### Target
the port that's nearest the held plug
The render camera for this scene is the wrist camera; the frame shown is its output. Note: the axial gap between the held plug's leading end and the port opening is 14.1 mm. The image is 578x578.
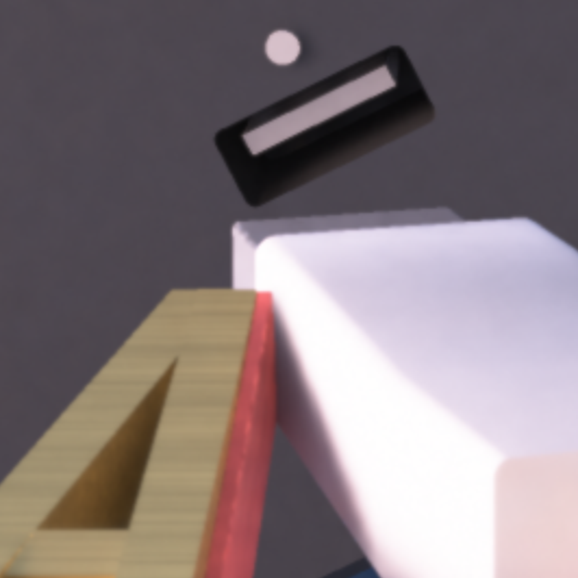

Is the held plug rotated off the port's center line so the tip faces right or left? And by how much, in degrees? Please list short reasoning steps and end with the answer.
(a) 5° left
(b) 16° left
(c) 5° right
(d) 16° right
Tip at [343, 254]
30 mm back along its center line: [508, 416]
If it were straight, that would be at [298, 460]
The difference has a component of 209.3 px right
At about 24.52 px/mm, that's 209.3 / 24.52 = 8.5 mm
Its back end leans asin(8.5 / 30) = 16° that way, so its tip points left
=> b

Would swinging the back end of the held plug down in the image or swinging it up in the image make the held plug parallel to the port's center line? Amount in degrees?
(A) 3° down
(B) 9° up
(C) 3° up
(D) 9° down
A

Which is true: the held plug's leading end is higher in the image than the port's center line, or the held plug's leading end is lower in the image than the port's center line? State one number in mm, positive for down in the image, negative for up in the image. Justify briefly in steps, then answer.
Tip at [343, 254], port at [324, 126]
Gap along the axis ≈ 14.1 mm
Pushed straight in, it lands at [357, 189]
Its miss has a component of 62.5 px down in the image
Scale that way ≈ 16.33 px/mm
Offset = 62.5 / 16.33 = 3.8 mm
=> +3.8

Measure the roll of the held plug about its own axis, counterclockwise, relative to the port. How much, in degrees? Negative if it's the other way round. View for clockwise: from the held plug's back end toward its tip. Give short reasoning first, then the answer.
Across its tip, its midline runs from [232, 262] to [450, 246]
Matched to the port, that would run from [245, 311] to [439, 199]
So it's rolled about 27° clockwise
=> -27

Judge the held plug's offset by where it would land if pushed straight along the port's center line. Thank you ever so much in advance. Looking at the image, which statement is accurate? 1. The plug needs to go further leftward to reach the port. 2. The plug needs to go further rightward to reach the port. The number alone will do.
1

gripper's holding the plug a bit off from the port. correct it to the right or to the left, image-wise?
to the left
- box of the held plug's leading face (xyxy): [231, 206, 451, 304]
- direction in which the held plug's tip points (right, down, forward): [-0.28, -0.10, 0.95]
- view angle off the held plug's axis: 18°
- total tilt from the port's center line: 17°
